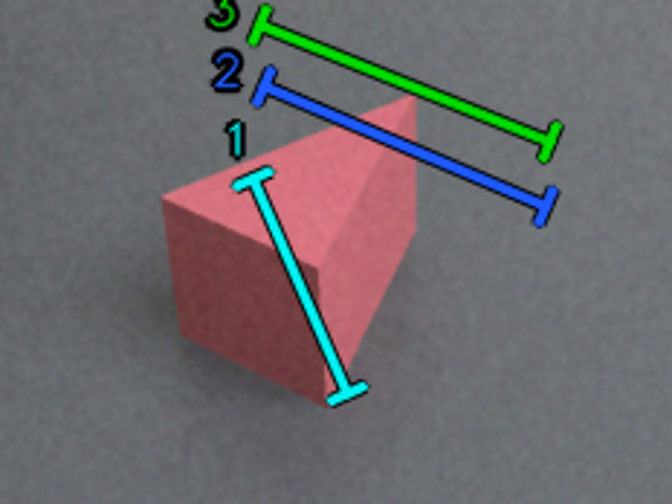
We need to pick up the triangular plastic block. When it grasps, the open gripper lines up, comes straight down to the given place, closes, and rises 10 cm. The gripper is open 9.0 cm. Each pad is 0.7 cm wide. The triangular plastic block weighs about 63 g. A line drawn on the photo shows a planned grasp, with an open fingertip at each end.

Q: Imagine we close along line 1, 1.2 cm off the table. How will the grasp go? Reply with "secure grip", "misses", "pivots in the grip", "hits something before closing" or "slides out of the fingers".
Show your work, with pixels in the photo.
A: Open fingertips: (253, 178) and (347, 393)
Way in: clear.
The fingers overlap it by 3.1 cm from their tips.
Width at the pads: 4.8 cm
Once gripped, the pads press on it about 10° from head-on.
Weight: about 63 g
Center of mass: (305, 254), 1.0 cm horizontally from the middle of where it's gripped
The pads can hold that.
Answer: secure grip
